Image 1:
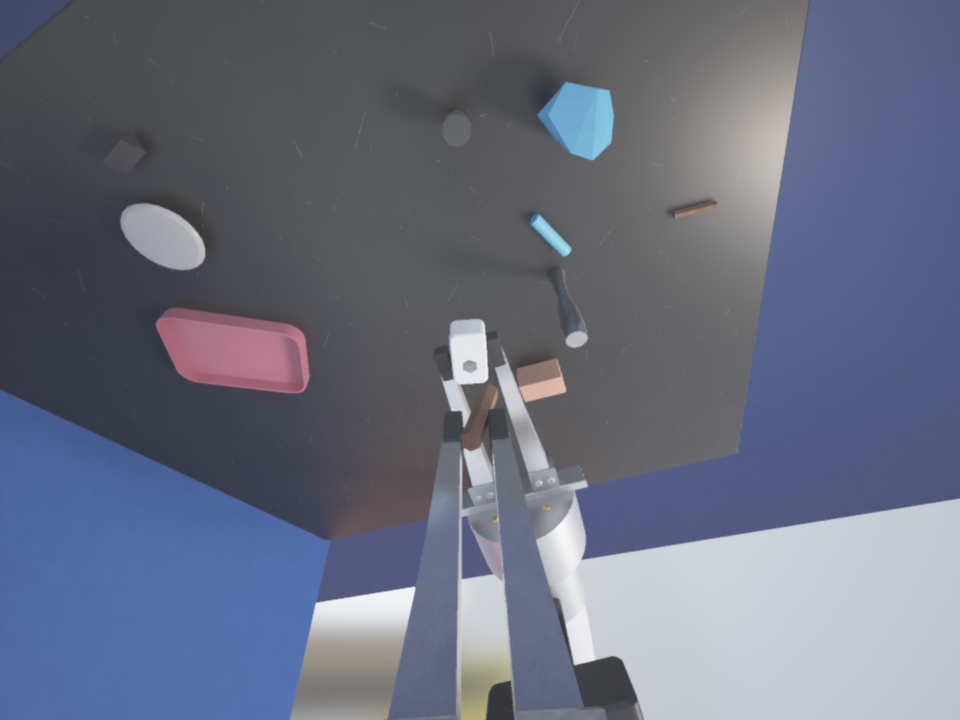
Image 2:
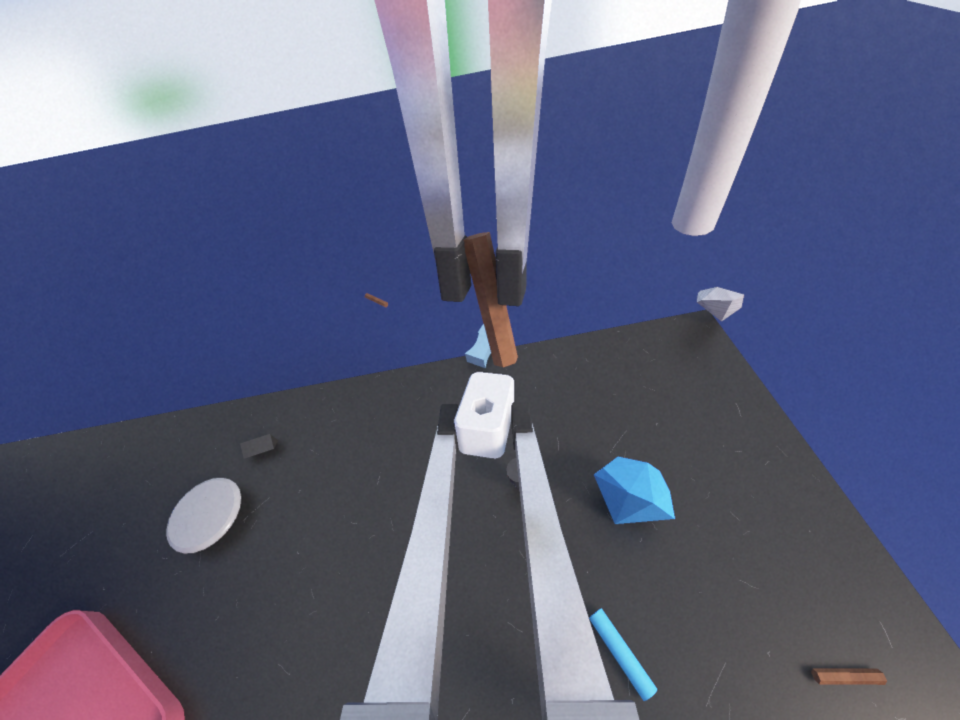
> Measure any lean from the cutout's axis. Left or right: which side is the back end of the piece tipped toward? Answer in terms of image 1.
Left
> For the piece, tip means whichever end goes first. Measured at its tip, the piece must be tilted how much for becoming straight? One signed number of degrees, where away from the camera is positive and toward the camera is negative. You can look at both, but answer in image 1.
-11°
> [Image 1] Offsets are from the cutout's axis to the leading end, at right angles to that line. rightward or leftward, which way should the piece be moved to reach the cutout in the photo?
leftward
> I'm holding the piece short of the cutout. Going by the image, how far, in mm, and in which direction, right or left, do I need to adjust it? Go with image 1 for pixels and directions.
9 mm, left
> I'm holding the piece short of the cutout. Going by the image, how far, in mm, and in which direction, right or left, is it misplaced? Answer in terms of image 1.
9 mm, right
